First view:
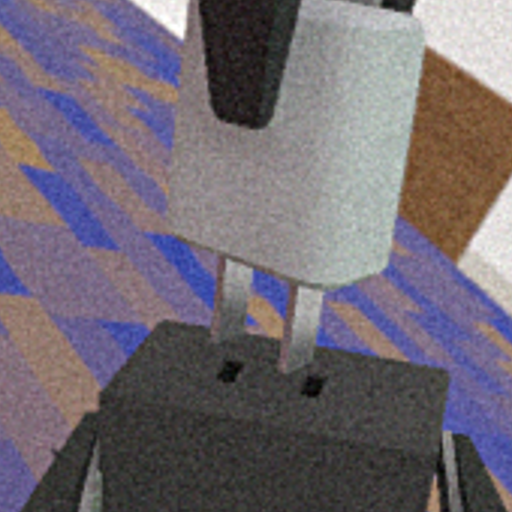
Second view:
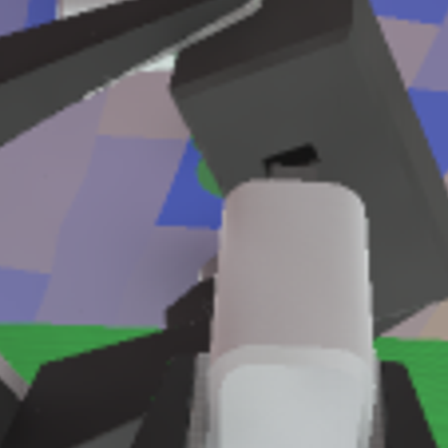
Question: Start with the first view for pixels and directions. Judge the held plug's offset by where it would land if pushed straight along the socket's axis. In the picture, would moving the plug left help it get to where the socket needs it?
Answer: No
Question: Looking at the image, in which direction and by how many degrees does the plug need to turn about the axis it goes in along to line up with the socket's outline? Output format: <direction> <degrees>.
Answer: counterclockwise 26
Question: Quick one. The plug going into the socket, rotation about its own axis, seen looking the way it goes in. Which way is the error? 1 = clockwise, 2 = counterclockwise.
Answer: 1
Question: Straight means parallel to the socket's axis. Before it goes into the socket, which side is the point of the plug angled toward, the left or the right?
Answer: It's angled toward the left.
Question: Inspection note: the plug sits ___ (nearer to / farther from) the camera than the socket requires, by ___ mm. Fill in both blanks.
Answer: Nearer to, 1 mm
